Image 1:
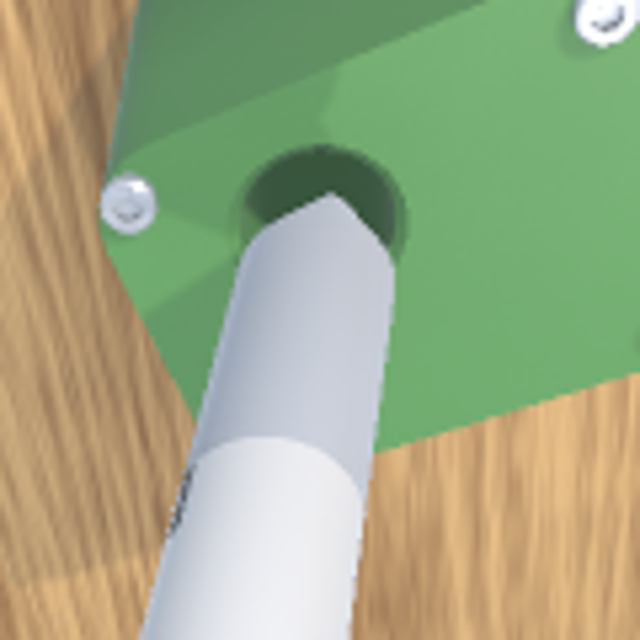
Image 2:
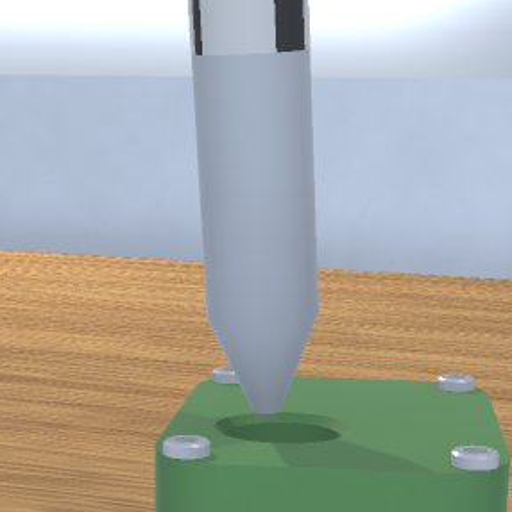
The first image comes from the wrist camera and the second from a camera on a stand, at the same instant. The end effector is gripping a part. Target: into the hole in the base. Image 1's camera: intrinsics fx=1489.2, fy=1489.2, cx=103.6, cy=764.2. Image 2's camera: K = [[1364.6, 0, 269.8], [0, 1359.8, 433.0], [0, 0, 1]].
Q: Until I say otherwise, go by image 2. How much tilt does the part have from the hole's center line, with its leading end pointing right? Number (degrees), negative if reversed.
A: +3

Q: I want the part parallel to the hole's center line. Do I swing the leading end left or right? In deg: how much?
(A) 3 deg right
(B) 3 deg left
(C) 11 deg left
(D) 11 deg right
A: B

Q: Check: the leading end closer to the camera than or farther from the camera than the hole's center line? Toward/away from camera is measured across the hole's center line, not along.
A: farther

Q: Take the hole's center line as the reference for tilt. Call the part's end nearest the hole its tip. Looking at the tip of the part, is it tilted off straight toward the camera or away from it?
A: Away

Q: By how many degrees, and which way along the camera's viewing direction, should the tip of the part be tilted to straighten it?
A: 5° toward the camera
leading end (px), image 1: (330,212)
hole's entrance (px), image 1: (316,231)
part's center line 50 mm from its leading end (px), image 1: (276,479)
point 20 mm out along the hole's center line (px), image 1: (316,327)
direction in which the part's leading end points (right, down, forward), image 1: [0.20, -0.75, 0.64]
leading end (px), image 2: (267,410)
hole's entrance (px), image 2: (282,427)
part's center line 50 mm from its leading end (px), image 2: (252,87)
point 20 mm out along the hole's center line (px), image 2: (285,300)
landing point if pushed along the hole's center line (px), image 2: (266,422)
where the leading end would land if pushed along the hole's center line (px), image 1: (330,203)

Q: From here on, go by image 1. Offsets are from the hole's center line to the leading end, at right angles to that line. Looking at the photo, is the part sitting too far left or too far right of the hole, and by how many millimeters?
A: Too far right, 1.6 mm

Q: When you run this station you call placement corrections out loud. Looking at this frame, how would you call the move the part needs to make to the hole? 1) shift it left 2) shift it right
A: 1
